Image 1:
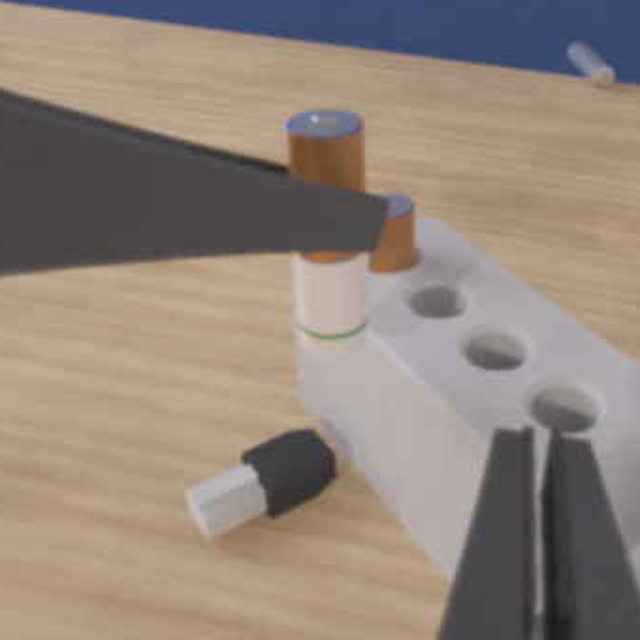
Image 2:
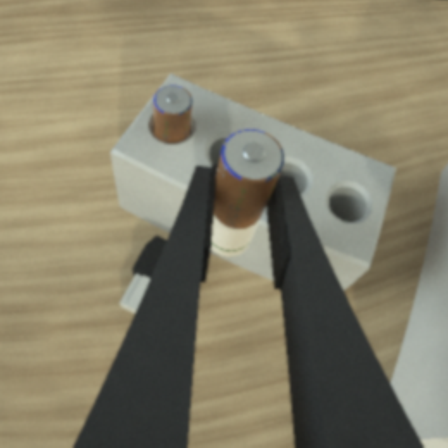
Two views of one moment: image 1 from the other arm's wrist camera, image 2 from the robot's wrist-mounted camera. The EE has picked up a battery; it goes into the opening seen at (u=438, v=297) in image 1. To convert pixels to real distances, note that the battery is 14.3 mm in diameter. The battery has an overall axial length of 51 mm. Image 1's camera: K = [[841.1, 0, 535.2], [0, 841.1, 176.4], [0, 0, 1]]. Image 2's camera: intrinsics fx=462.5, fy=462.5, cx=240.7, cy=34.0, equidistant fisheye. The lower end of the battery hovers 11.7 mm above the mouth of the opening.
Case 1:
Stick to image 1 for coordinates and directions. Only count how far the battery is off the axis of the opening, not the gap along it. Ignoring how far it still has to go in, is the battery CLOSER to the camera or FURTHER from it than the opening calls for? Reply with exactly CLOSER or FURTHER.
CLOSER
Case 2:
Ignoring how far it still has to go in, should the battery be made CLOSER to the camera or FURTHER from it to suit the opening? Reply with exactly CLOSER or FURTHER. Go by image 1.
FURTHER
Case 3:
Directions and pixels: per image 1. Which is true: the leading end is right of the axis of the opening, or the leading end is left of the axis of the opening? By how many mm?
23.9 mm left
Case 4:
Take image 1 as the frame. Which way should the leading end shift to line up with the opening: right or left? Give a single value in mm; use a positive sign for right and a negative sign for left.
23.9
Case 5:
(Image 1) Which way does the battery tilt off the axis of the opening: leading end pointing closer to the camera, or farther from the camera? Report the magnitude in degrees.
0.6° farther
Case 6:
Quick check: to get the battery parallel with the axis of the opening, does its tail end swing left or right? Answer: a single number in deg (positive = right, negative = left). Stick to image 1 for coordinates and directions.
0.3
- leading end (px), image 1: (335, 337)
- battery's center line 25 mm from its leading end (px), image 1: (330, 236)
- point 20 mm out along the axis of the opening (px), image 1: (440, 230)
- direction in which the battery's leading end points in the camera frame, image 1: [-0.07, 0.90, 0.44]
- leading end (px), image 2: (227, 235)
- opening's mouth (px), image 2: (229, 151)
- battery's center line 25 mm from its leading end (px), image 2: (238, 202)
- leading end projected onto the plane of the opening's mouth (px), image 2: (223, 248)
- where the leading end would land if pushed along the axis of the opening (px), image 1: (337, 381)
